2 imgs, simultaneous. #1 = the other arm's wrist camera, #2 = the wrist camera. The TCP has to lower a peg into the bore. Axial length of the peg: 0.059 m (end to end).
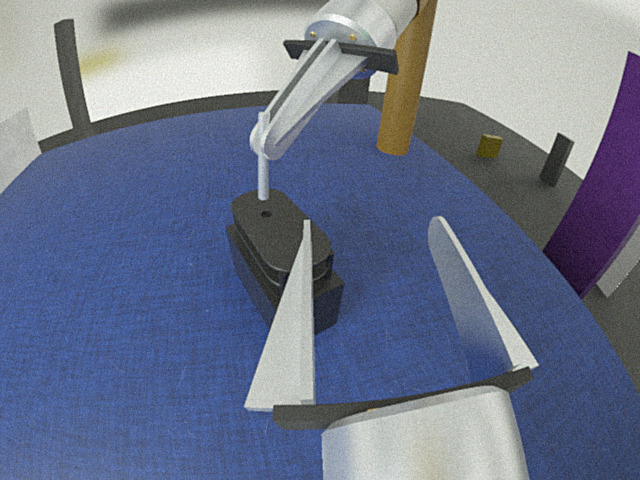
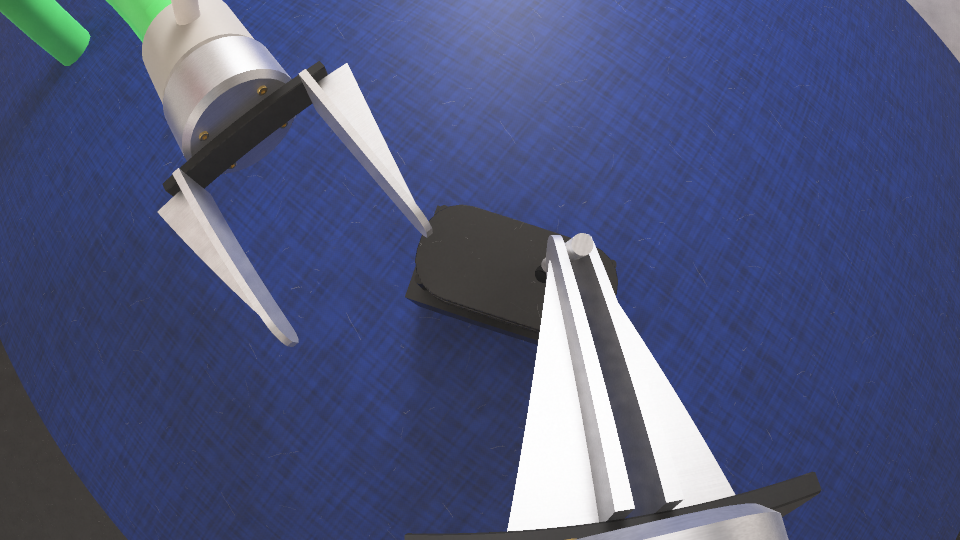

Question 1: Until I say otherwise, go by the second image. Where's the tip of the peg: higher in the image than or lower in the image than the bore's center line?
higher
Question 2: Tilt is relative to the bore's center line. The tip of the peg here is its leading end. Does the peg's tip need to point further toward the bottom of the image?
Yes
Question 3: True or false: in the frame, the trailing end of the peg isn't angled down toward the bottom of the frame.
False
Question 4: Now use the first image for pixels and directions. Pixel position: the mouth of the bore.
[266, 214]
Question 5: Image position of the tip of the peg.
[263, 197]
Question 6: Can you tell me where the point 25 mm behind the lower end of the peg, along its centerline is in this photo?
[263, 164]
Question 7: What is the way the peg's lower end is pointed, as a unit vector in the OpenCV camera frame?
[-0.10, 0.78, 0.62]
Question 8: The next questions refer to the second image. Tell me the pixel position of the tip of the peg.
[549, 264]
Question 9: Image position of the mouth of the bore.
[543, 273]
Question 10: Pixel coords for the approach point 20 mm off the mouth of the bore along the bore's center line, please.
[551, 266]
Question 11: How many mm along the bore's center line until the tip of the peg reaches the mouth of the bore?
15.2 mm
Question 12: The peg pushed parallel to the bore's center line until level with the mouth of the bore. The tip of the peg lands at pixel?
[543, 270]
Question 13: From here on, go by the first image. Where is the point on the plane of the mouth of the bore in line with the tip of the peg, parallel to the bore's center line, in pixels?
[264, 215]
